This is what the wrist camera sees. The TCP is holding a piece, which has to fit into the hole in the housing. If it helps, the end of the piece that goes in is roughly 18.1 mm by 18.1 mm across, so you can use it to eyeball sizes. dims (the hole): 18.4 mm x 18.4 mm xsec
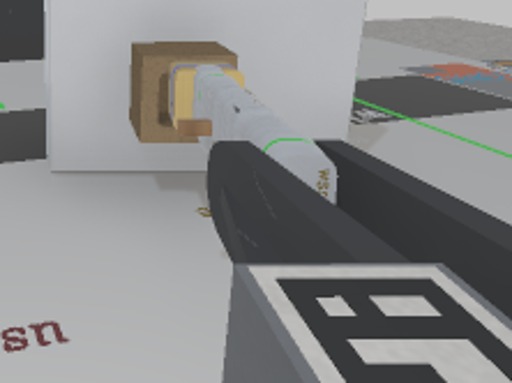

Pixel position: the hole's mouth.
[187, 100]
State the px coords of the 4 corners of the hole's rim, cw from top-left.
[160, 73], [218, 73], [214, 126], [158, 126]
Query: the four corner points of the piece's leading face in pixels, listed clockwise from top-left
[170, 61], [228, 62], [225, 116], [169, 114]
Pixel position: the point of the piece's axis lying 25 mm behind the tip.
[213, 108]
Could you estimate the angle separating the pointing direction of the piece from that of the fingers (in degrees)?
11
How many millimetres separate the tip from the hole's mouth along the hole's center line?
6 mm
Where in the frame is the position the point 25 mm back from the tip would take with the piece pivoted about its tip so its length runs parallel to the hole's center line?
[225, 116]
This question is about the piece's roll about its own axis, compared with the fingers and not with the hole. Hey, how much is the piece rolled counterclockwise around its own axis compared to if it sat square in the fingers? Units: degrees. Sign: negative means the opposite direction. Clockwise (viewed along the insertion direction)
0
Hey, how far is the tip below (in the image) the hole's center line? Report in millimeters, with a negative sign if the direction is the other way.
-6
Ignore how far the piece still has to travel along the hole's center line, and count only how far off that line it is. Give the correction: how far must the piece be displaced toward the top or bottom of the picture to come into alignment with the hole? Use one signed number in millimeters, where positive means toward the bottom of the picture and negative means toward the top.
+6 mm
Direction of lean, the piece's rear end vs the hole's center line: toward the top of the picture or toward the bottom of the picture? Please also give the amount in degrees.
5° up
